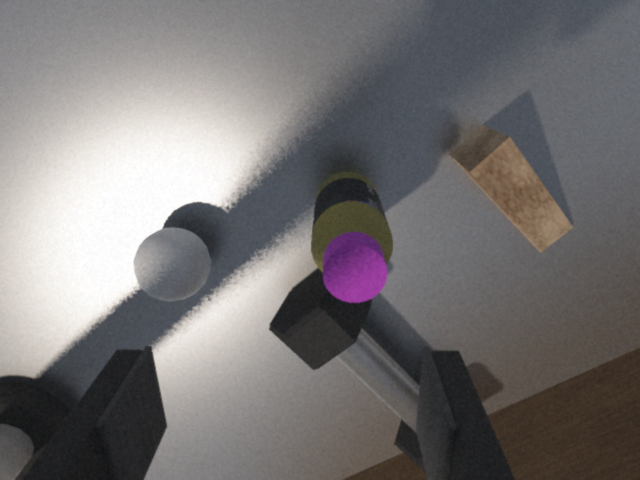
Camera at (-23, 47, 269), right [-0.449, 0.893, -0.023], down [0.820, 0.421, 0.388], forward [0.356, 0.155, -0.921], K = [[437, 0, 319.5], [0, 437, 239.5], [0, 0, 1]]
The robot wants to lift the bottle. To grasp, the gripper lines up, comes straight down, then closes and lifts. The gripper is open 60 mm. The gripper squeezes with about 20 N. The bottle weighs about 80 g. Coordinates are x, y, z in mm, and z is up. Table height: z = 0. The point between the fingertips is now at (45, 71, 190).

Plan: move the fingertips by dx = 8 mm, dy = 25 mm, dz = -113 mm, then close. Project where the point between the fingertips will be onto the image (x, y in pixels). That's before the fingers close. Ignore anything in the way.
(348, 254)

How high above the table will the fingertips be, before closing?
77 mm

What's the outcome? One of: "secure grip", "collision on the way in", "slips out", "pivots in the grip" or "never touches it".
secure grip

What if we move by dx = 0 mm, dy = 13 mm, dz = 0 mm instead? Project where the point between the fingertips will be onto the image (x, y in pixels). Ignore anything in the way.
(336, 407)

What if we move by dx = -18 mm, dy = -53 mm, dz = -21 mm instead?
(132, 193)

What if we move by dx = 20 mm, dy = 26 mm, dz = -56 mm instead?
(343, 345)

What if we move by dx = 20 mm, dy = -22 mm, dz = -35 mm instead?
(208, 329)

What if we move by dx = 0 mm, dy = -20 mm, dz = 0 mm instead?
(209, 355)

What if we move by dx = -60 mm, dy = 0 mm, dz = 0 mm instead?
(428, 157)

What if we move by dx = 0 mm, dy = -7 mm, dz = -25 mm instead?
(275, 317)
